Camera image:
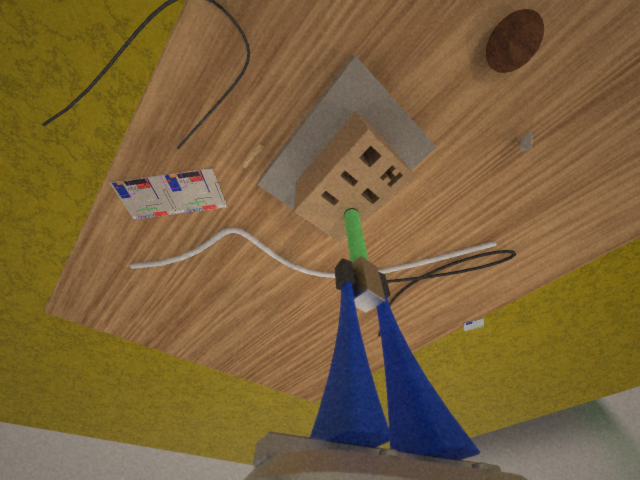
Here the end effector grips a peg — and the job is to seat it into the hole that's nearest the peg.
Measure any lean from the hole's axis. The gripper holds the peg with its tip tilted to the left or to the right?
The tip is tilted to the right.
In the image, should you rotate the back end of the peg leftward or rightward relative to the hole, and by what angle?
Rightward, 3°
